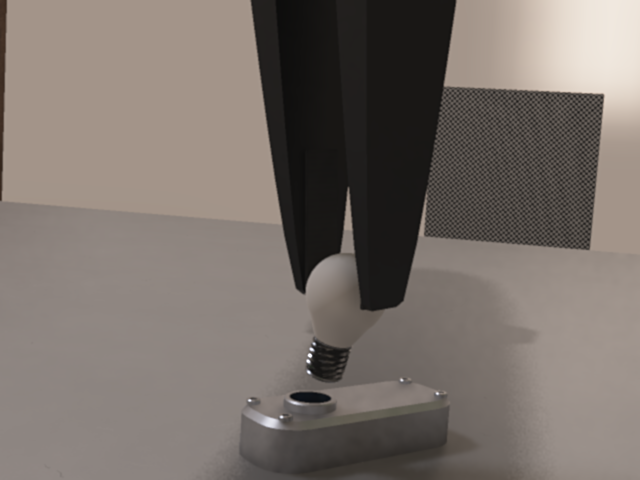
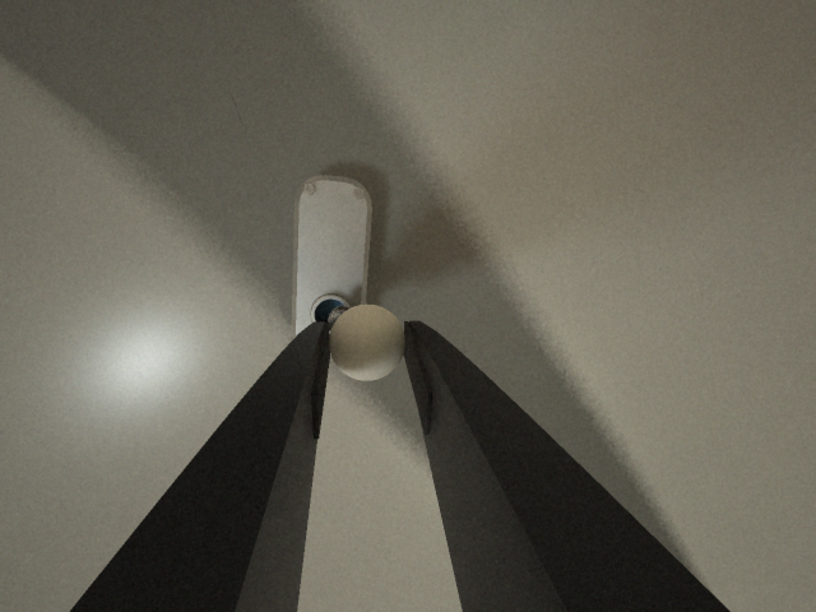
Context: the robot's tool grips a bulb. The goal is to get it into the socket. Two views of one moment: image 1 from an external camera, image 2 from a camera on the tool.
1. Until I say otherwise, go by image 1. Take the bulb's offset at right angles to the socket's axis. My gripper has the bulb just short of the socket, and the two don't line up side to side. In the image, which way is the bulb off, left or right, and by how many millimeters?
Right, 3.5 mm
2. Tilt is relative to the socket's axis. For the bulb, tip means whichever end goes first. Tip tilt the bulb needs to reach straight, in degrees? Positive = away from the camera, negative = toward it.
-13°
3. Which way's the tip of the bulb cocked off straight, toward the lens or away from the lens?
Away
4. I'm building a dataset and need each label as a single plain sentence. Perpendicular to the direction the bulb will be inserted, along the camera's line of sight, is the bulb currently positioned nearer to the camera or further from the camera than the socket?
It is positioned nearer to the camera.
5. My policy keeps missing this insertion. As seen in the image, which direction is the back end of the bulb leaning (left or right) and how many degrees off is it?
Right, 11 degrees
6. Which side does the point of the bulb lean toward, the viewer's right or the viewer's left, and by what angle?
The viewer's left, 11°
